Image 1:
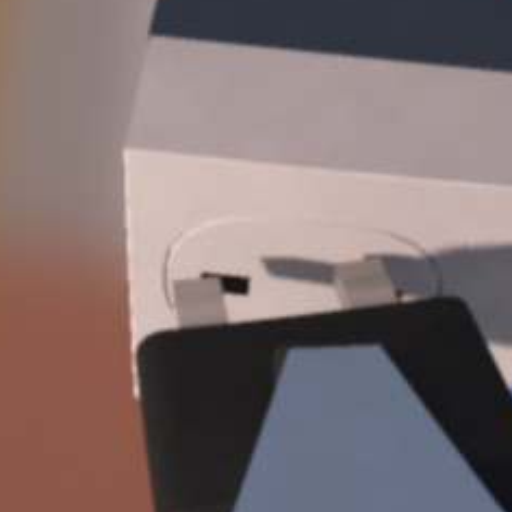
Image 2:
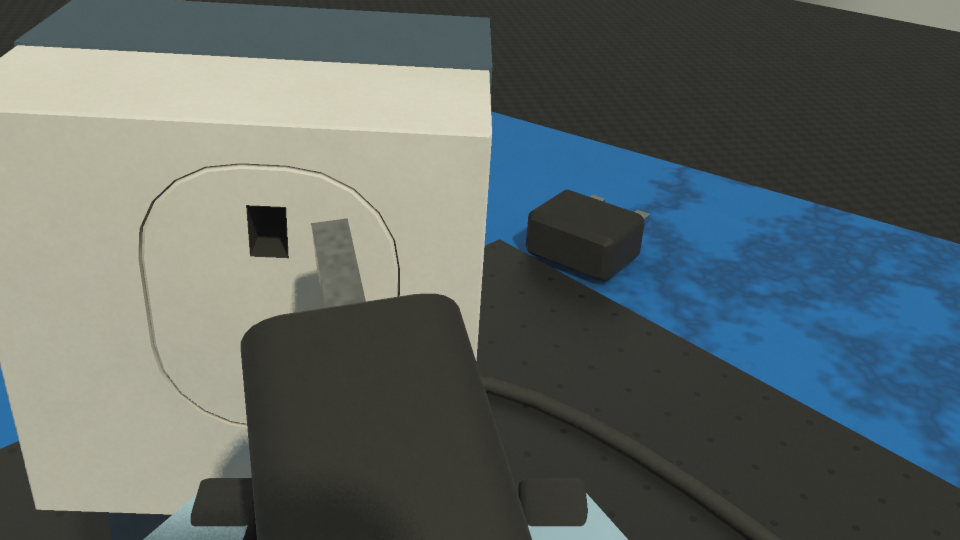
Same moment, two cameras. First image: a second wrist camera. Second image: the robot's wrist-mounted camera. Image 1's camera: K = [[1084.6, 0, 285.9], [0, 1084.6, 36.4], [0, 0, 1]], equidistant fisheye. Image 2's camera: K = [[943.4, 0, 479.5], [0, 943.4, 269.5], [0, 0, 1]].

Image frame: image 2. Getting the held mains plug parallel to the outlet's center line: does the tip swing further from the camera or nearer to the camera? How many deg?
Further, 9 deg
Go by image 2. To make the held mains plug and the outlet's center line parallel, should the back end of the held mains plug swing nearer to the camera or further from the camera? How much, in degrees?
Nearer, 9 deg
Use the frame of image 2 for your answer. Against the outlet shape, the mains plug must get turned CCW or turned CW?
CW
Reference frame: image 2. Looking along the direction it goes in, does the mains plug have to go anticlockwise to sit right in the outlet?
No
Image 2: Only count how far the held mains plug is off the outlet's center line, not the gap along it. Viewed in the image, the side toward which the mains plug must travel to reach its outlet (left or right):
Left
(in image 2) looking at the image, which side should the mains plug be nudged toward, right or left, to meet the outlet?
left
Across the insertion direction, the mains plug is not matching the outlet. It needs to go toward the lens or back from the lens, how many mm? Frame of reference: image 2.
Back from the lens, 6.1 mm.
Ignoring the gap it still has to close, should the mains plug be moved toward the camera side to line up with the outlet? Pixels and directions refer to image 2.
No
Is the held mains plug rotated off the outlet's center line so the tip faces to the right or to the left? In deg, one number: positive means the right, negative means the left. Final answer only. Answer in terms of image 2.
-17
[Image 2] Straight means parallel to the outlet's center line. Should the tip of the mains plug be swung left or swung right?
It should be swung right.
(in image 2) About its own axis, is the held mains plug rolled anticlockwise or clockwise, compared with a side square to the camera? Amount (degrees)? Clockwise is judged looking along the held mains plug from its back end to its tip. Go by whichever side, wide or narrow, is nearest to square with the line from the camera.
Clockwise, 3 deg
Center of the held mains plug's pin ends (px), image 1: [276, 278]
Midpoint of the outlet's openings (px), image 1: [301, 291]
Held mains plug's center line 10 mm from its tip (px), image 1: [290, 327]
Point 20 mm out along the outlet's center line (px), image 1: [293, 411]
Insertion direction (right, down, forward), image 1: [0.06, -0.65, 0.76]
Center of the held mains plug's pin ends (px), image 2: [338, 306]
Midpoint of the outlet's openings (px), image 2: [272, 308]
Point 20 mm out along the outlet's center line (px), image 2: [238, 409]
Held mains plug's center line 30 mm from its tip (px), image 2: [380, 523]
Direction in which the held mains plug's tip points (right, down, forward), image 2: [-0.24, -0.69, 0.69]
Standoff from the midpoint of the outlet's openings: 4.8 mm
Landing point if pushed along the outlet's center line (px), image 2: [343, 285]
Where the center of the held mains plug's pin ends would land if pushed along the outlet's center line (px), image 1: [278, 251]
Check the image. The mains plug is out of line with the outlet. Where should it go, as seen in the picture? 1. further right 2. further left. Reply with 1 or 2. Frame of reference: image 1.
1
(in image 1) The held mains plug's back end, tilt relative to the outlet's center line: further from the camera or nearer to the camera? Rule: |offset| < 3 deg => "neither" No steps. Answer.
Nearer
